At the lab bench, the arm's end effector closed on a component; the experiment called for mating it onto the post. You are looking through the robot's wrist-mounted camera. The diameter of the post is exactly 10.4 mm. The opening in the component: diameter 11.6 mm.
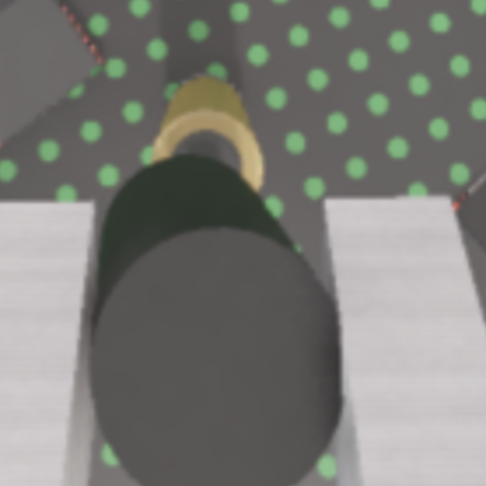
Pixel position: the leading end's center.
[186, 246]
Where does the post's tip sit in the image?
[205, 184]
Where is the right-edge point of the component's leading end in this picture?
[273, 245]
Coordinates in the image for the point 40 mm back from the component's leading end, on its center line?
[216, 358]
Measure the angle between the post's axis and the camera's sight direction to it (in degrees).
7°
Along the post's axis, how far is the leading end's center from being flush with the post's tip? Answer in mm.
Unclear from nearly end-on: about 46 to 66 mm. A side view would help.
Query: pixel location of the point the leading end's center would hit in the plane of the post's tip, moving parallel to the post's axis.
[193, 169]
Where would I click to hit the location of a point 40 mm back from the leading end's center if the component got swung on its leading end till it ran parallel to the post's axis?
[178, 356]
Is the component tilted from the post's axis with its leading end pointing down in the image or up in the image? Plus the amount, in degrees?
0°
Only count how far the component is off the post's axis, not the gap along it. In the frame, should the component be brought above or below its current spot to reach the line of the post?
Below
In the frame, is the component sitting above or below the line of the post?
Above
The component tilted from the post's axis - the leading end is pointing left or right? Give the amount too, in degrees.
Left, 3°
